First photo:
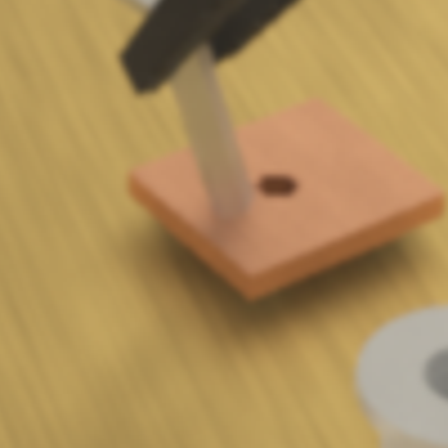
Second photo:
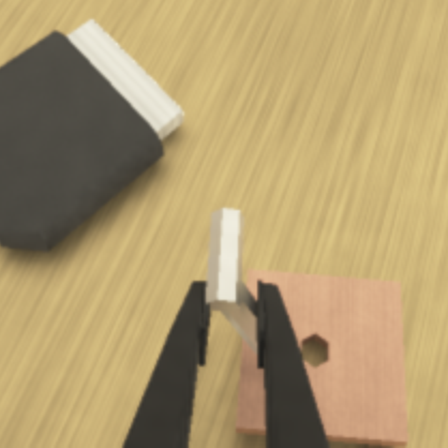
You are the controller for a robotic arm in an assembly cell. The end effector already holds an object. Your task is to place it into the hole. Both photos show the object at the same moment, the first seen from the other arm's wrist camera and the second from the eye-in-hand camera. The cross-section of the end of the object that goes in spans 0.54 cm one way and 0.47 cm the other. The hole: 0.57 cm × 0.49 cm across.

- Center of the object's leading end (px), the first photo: (233, 204)
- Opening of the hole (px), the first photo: (277, 185)
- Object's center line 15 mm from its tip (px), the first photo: (203, 112)
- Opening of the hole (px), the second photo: (315, 350)
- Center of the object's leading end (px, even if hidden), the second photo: (274, 351)
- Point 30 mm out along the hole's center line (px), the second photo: (331, 287)
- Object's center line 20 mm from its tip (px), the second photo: (243, 312)
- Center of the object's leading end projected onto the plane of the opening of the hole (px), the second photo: (274, 353)
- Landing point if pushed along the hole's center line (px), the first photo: (233, 209)
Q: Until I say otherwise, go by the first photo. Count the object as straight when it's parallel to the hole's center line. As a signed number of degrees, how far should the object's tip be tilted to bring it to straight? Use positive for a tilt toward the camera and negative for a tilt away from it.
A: +11°
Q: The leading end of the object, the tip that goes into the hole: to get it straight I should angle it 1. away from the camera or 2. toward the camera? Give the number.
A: 2
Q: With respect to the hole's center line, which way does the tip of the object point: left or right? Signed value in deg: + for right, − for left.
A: 13
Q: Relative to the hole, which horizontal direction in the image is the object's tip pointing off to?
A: Right
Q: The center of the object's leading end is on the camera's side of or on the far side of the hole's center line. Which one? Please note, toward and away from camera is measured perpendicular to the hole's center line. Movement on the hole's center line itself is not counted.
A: Camera's side
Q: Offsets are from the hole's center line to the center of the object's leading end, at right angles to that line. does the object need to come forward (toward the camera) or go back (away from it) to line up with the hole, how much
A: back, 5 mm
